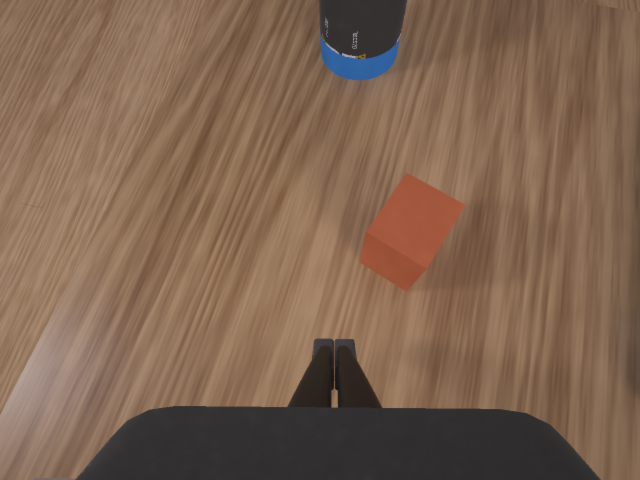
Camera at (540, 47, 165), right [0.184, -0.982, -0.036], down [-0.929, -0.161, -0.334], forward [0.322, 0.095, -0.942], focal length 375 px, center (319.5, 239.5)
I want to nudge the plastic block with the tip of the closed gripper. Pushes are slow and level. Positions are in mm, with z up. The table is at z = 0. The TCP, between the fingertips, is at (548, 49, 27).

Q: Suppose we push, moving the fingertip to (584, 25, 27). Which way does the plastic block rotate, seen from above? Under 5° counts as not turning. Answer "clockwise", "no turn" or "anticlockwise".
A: anticlockwise

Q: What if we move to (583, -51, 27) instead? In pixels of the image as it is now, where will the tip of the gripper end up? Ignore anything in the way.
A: (623, 302)

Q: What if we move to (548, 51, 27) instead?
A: (328, 347)

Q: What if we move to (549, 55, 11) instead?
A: (318, 345)

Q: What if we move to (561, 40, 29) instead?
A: (365, 316)

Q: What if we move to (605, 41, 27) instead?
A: (377, 208)

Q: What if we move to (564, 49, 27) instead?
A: (341, 304)
